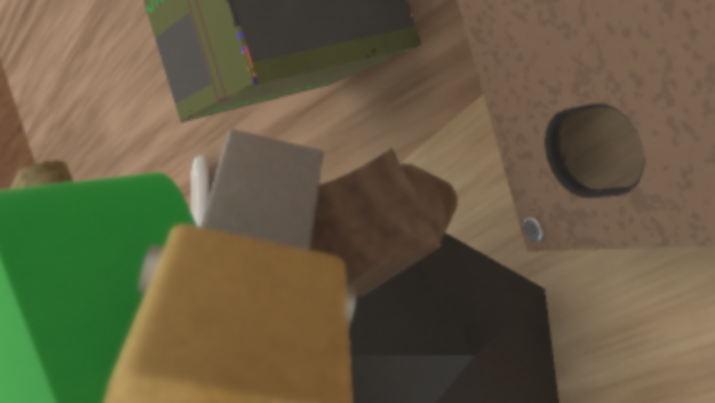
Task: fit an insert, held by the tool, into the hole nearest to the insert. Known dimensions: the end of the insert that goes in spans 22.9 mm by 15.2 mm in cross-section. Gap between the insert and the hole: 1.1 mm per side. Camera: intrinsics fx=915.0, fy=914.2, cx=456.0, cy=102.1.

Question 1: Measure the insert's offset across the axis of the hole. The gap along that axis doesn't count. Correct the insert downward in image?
Yes
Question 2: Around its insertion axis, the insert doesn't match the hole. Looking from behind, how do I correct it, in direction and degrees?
Clockwise by 18°
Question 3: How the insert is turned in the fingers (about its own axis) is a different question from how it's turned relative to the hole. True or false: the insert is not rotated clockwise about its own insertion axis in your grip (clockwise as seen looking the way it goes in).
False
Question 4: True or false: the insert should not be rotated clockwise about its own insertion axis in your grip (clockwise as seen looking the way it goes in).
True
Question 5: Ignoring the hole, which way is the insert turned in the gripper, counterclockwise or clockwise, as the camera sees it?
It's turned clockwise in the gripper.
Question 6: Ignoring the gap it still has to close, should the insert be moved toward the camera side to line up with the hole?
Yes
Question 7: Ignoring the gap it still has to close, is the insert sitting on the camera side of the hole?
No
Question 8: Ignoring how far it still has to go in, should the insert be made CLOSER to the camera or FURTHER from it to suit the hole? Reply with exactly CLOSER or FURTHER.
CLOSER
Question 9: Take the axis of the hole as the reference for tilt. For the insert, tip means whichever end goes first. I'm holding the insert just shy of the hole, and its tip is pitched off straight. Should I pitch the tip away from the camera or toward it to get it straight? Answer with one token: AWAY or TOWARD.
TOWARD
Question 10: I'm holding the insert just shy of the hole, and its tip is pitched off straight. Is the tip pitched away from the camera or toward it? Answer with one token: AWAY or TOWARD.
AWAY
